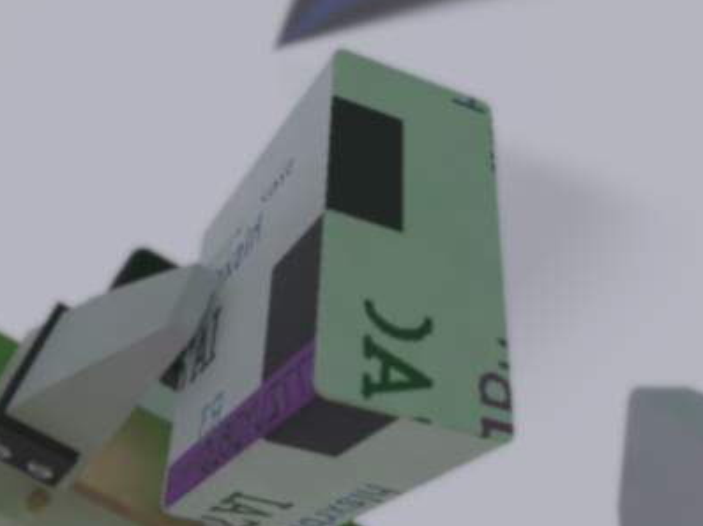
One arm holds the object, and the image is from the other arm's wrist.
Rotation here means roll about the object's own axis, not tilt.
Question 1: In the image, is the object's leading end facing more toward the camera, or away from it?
toward
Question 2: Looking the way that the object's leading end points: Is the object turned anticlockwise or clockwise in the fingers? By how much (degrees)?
15.0° clockwise
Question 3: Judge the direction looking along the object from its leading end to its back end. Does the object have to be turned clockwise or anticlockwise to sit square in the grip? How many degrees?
15.0° clockwise
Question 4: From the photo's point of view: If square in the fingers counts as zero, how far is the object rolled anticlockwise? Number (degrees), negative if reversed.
15.0
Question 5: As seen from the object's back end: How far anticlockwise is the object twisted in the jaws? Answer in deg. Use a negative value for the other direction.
-15.0
